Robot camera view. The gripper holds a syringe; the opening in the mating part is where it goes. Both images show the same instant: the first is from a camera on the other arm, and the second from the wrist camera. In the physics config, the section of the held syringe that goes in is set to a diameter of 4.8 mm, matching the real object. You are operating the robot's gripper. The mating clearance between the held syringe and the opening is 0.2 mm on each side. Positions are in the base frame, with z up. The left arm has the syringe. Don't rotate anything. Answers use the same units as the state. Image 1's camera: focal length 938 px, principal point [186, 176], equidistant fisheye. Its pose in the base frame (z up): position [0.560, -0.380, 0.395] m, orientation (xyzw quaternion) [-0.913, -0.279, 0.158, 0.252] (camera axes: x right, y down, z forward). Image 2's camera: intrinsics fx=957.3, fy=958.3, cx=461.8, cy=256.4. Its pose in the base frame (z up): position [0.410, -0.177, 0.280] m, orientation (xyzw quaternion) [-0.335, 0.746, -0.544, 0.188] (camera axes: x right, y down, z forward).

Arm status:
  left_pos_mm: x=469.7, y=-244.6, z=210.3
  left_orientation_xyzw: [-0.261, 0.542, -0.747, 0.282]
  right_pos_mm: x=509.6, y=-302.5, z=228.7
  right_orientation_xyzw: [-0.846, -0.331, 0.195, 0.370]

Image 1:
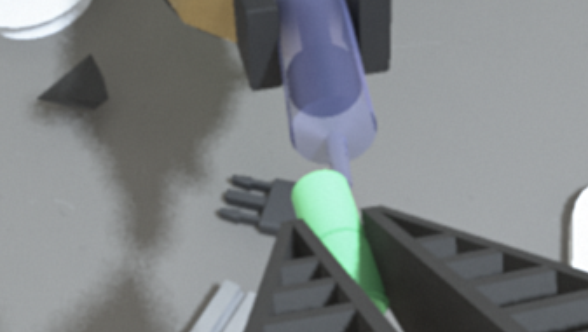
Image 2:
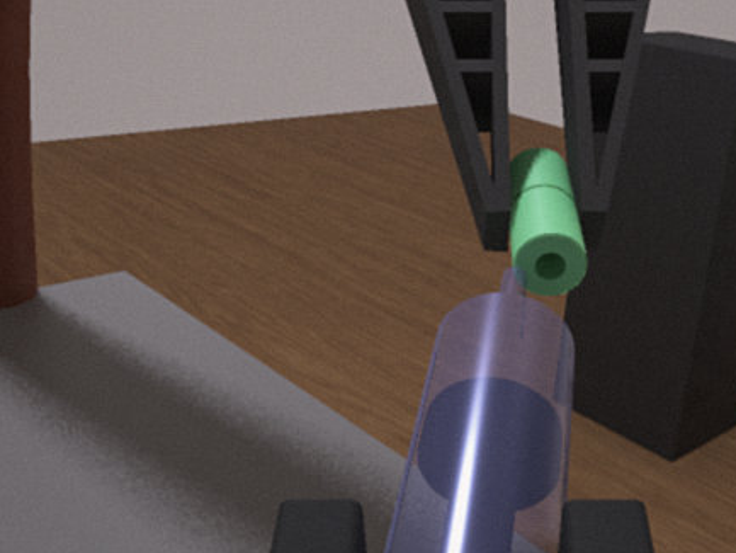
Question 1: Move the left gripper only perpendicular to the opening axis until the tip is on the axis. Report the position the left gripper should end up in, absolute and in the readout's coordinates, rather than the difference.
x=465.6, y=-248.4, z=211.9

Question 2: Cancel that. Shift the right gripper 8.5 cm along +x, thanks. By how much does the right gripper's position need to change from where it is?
x=85.0, y=0.0, z=0.0
